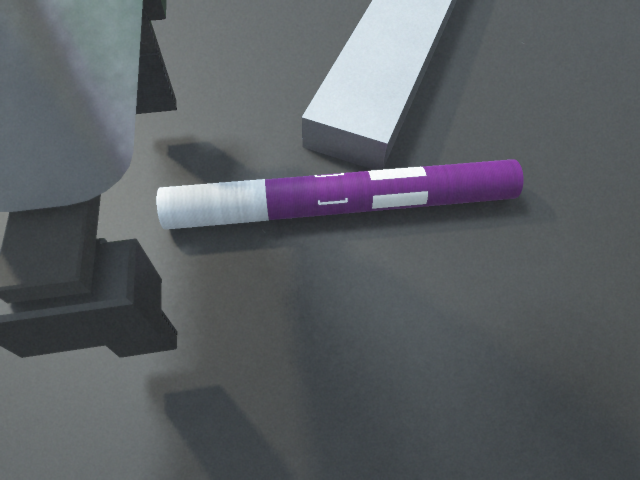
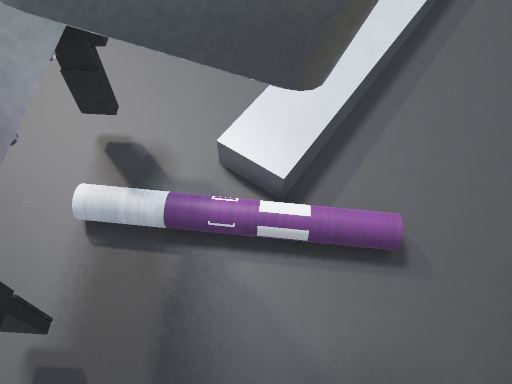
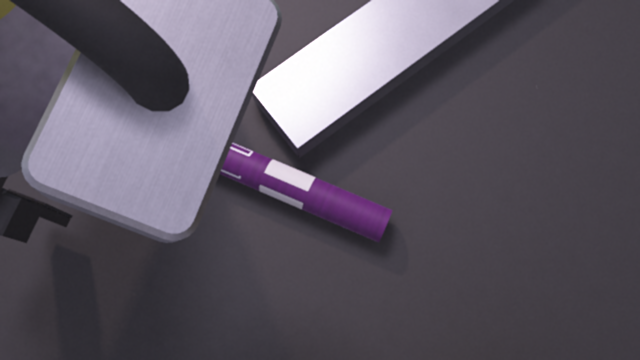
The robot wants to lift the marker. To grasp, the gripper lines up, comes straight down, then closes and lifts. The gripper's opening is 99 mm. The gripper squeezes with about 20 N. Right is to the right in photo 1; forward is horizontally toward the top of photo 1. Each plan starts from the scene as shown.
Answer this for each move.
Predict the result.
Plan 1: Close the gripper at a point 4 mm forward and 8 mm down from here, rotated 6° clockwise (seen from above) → It's held firmly, and lifts cleanly.
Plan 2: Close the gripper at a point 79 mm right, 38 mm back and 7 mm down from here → A finger hits the marker on the way in.
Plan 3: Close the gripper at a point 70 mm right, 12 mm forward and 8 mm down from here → A finger hits the steel bar on the way in.
